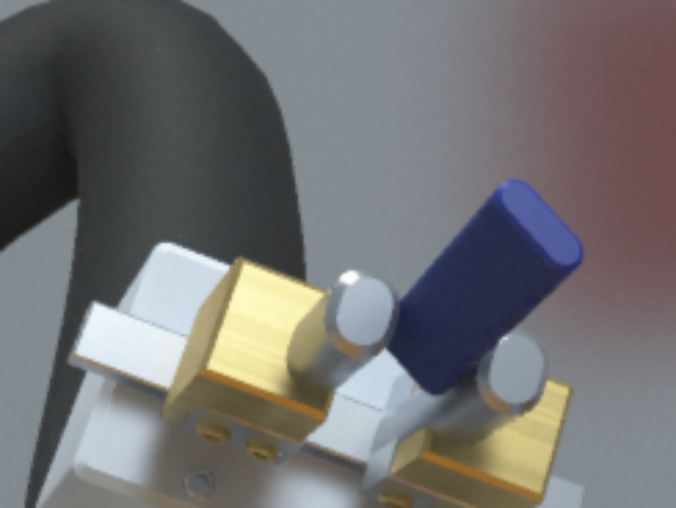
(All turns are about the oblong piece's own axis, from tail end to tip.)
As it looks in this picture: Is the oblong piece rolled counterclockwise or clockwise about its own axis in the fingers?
clockwise
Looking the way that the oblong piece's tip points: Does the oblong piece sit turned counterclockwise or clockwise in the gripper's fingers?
counterclockwise
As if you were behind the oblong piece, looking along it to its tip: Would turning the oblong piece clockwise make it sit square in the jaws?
yes
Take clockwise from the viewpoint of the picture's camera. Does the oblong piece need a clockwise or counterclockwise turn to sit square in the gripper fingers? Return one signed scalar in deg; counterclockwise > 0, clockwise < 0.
30.0
